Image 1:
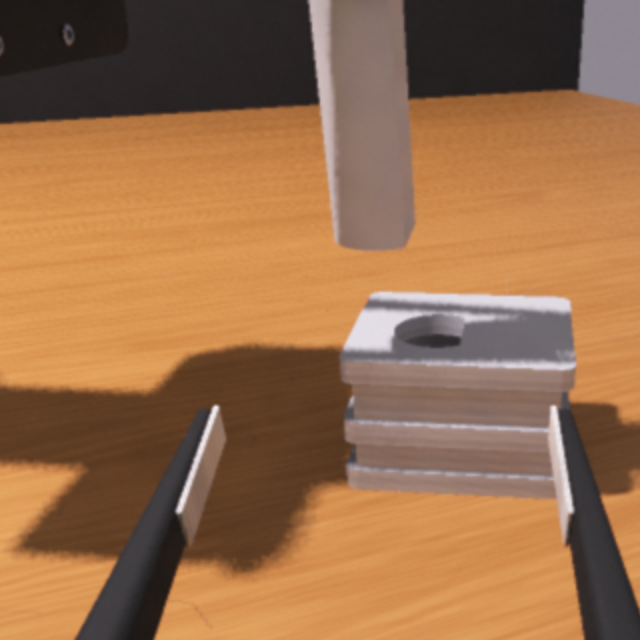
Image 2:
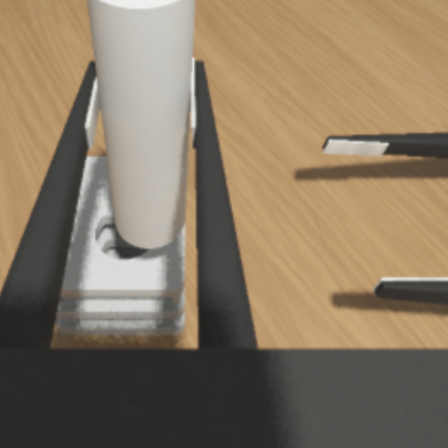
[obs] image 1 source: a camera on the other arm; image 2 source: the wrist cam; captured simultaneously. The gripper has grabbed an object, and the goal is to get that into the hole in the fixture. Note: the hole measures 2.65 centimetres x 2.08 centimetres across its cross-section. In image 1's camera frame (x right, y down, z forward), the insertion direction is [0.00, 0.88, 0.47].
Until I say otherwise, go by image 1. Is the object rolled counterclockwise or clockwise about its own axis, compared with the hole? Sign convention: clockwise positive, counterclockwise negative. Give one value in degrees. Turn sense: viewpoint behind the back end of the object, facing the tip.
0
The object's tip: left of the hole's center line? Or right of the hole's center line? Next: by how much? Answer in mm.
15 mm left
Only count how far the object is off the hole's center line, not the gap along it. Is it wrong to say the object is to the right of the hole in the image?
Yes
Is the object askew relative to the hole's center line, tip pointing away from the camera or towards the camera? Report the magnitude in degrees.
1° away
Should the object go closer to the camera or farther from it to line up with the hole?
Farther
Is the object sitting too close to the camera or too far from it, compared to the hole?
Too close
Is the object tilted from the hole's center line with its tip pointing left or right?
Right
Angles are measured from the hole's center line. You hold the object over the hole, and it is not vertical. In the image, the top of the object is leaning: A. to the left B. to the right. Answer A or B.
A
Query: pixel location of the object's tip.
[383, 235]
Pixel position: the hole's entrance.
[437, 330]
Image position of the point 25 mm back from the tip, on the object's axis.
[375, 140]
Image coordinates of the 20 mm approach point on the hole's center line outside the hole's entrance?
[437, 265]
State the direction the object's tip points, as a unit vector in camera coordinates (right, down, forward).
[0.04, 0.87, 0.49]
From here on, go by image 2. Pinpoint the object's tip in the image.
[150, 215]
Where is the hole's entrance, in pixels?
[126, 231]
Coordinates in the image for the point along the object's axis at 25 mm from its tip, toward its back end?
[148, 175]
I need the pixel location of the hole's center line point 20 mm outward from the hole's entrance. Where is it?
[122, 203]
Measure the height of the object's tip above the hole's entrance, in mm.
32
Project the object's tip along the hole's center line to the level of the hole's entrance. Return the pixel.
[153, 260]
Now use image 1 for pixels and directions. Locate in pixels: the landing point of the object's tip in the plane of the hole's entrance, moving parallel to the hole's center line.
[387, 344]
